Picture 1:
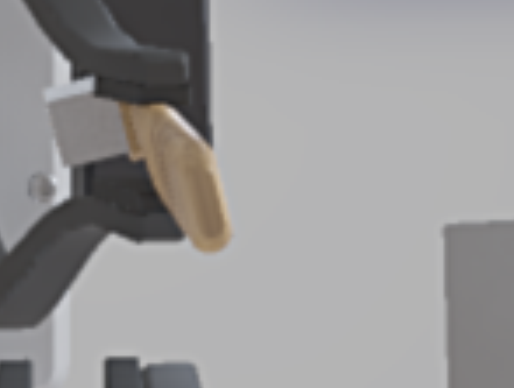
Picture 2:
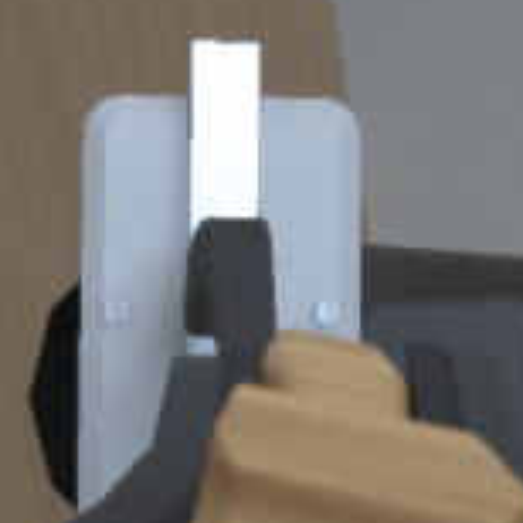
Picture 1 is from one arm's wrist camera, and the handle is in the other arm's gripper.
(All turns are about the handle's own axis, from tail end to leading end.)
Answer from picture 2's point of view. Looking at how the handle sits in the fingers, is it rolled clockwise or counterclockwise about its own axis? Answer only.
clockwise

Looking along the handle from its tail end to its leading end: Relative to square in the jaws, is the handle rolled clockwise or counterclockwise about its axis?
clockwise
